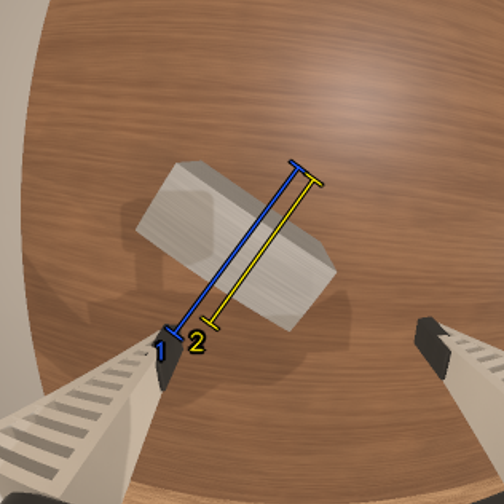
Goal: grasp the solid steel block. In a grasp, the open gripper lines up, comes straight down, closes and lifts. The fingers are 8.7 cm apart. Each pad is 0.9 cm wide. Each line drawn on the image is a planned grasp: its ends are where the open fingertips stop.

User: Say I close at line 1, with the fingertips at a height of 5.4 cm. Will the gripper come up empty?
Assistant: Yes
